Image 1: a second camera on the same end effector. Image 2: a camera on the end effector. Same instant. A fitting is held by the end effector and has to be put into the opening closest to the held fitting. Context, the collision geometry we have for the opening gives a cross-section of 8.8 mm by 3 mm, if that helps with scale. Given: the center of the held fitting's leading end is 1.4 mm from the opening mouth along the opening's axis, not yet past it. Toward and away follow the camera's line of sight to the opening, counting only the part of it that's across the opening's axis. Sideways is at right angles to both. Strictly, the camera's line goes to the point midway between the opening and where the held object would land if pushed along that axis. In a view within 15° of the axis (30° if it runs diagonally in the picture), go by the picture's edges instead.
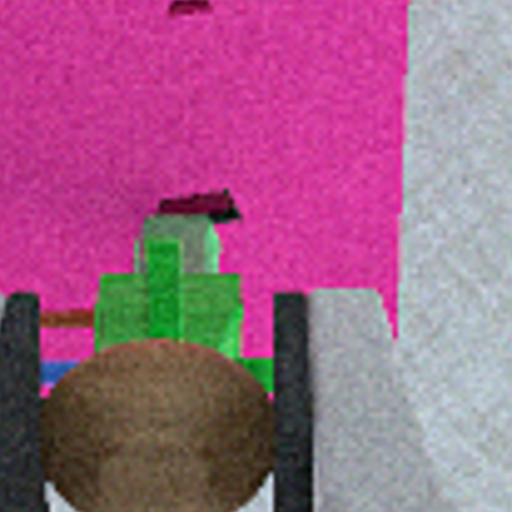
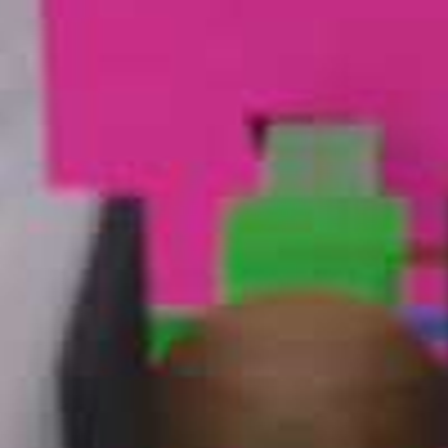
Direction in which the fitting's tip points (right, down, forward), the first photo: [-0.04, -0.37, 0.93]
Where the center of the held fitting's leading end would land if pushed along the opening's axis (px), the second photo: (330, 134)
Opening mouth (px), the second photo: (303, 141)
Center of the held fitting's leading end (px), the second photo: (323, 137)
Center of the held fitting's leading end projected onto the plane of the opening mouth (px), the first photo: (173, 221)
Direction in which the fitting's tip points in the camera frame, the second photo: [-0.04, -0.37, 0.93]
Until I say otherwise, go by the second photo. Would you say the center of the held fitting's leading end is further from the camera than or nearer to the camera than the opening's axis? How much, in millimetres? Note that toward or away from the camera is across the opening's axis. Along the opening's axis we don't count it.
2.2 mm nearer
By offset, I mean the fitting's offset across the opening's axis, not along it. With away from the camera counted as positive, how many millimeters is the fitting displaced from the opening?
-2.2 mm
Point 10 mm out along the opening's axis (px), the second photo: (255, 168)
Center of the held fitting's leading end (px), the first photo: (177, 228)
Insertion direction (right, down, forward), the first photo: [-0.34, -0.50, 0.80]
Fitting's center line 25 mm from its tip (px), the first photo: (167, 336)
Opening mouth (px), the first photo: (194, 211)
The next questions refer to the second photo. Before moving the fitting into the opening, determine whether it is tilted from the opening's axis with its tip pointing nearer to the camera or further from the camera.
Further
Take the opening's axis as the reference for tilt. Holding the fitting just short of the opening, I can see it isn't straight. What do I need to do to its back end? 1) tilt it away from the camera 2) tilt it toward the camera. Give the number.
1
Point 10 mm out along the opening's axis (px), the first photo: (225, 264)
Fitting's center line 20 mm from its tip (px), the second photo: (314, 247)
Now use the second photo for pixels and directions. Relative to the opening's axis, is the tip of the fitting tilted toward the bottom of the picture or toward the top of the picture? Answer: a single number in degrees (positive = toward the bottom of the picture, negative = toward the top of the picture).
-18
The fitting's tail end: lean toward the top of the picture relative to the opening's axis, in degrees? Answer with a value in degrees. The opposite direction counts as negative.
-18
